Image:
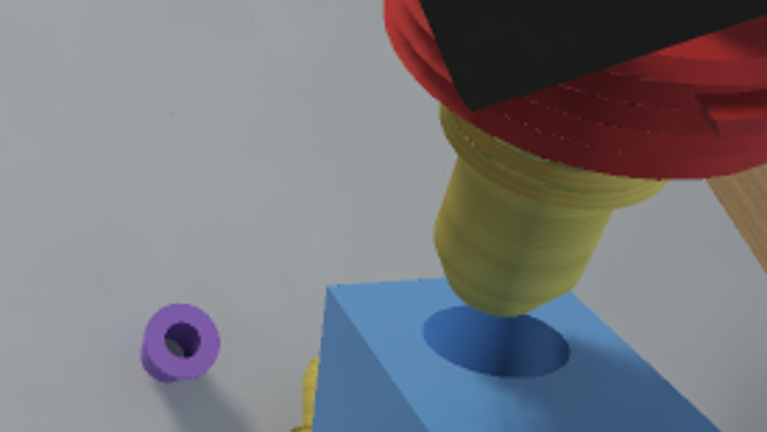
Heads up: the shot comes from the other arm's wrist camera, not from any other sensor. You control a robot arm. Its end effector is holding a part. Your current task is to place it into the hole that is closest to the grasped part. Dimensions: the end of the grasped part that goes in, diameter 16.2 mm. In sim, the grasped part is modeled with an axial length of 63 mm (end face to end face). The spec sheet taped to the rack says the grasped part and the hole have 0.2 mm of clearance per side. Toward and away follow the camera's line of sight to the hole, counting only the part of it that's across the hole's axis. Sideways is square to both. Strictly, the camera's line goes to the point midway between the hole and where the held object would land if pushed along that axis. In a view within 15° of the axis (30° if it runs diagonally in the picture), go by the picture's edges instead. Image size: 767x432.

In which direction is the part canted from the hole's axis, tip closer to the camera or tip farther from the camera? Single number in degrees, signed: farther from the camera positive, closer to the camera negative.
18.3

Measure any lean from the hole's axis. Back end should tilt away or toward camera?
away

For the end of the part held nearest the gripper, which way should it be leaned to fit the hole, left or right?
left

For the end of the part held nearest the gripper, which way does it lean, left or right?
right

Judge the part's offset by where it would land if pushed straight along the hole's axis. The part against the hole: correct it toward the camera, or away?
away

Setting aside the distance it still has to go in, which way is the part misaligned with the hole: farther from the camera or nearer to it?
Nearer
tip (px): (494, 280)
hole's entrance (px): (495, 339)
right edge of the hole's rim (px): (570, 353)
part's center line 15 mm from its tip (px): (534, 182)
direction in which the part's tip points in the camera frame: [-0.04, 0.70, 0.72]
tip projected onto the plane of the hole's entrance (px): (483, 343)
